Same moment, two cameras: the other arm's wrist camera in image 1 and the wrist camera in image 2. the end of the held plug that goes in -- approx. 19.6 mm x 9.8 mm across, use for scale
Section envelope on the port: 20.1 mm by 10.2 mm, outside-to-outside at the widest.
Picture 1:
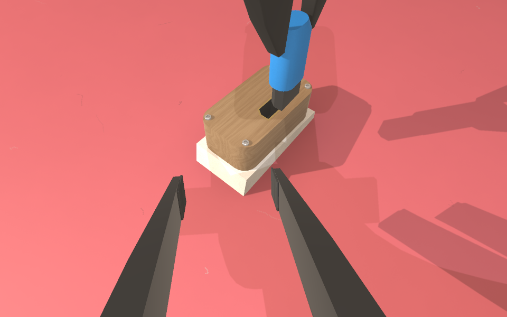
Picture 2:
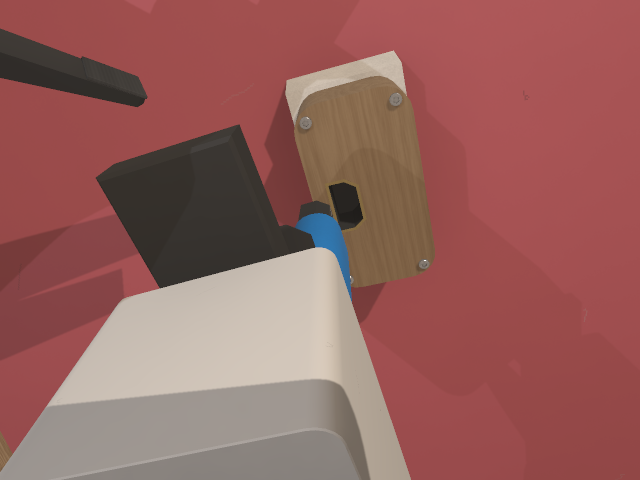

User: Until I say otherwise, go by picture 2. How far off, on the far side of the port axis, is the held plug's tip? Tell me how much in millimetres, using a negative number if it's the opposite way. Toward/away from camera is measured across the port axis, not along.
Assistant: 0
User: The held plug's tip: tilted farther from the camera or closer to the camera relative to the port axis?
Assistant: farther
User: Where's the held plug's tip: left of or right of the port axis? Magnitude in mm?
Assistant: 10 mm left
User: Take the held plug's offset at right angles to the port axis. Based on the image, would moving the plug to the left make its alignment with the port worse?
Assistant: Yes
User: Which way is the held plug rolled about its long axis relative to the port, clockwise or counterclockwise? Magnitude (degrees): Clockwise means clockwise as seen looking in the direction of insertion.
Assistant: 2.5° counterclockwise
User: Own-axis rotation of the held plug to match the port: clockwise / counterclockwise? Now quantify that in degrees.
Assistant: 2.5° clockwise
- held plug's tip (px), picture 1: (284, 98)
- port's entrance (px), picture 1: (271, 107)
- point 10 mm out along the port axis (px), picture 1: (272, 96)
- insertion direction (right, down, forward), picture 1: [-0.03, 0.58, 0.82]
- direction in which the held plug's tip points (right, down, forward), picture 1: [0.00, 0.55, 0.84]
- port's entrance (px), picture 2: (347, 205)
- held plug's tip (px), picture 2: (322, 225)
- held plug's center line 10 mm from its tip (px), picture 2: (321, 236)
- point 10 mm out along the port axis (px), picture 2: (348, 216)
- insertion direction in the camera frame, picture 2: [0.01, -0.47, 0.88]
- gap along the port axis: 15 mm
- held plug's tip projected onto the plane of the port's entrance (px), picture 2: (322, 208)
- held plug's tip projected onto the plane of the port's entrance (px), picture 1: (281, 115)
